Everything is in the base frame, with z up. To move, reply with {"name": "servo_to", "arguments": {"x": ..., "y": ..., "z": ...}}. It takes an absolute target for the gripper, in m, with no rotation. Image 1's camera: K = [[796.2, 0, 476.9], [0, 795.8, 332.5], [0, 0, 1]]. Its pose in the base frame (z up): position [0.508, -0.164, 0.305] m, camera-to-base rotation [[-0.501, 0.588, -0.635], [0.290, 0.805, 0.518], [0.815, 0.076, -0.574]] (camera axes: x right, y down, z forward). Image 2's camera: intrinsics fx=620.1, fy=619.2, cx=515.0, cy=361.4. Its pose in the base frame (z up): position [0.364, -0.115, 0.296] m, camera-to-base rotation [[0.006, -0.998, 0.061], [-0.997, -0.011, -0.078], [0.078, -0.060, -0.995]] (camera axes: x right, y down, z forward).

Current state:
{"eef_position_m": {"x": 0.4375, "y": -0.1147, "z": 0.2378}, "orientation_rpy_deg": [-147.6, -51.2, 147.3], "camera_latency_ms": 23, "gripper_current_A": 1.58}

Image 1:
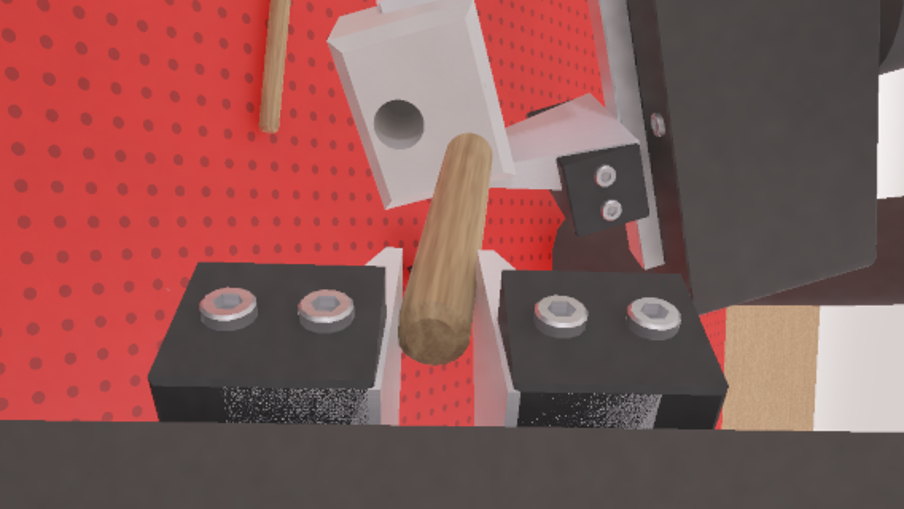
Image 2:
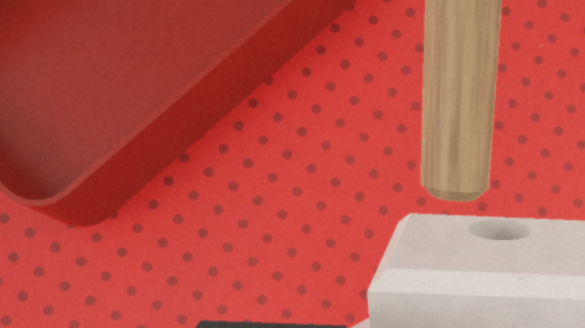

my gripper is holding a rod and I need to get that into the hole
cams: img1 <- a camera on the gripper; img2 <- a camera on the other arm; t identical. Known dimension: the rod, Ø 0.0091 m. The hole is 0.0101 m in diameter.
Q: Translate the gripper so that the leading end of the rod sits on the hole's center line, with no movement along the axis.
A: {"name": "servo_to", "arguments": {"x": 0.4444, "y": -0.1217, "z": 0.2277}}
